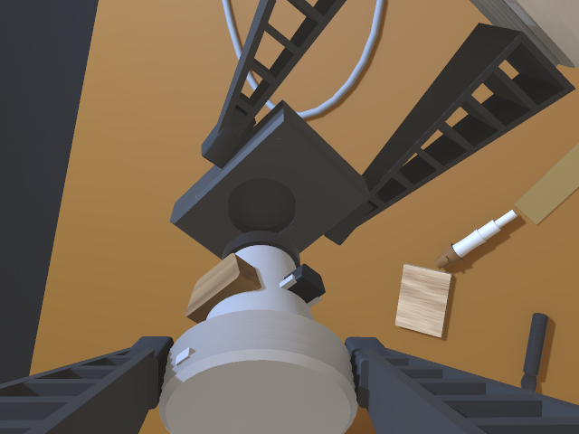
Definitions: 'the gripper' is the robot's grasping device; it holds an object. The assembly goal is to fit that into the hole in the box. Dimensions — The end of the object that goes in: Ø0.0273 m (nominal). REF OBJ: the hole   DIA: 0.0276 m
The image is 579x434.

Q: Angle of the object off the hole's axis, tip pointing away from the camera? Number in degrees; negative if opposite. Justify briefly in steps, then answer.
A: Tip at (261, 253)
50 mm back along its center line: (259, 371)
If it were straight, that would be at (260, 362)
The difference has a component of 9.7 px away from the camera
At about 2.47 px/mm, that's 9.7 / 2.47 = 3.9 mm
Its back end leans asin(3.9 / 50) = 4° that way, so its tip points towards the camera
Final answer: -4
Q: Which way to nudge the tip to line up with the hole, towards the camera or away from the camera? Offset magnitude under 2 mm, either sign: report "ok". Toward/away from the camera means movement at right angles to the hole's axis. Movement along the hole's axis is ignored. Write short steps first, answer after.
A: Tip at (261, 253), hole at (262, 208)
Gap along the axis ≈ 25.0 mm
Pushed straight in, it lands at (261, 215)
Its miss has a component of 7.0 px away from the camera
Scale that way ≈ 2.14 px/mm
Offset = 7.0 / 2.14 = 3.3 mm
Final answer: towards
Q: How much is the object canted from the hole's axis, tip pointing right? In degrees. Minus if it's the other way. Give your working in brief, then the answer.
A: Tip at (261, 253)
50 mm back along its center line: (259, 371)
If it were straight, that would be at (260, 362)
The difference has a component of 1.1 px left
At about 3.62 px/mm, that's 1.1 / 3.62 = 0.3 mm
Its back end leans asin(0.3 / 50) = 0° that way
Final answer: 0
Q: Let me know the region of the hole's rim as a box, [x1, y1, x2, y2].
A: [227, 178, 296, 237]
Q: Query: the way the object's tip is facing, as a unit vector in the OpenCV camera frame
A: [-0.03, -0.60, 0.80]
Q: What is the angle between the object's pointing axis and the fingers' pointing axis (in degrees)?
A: 37 deg
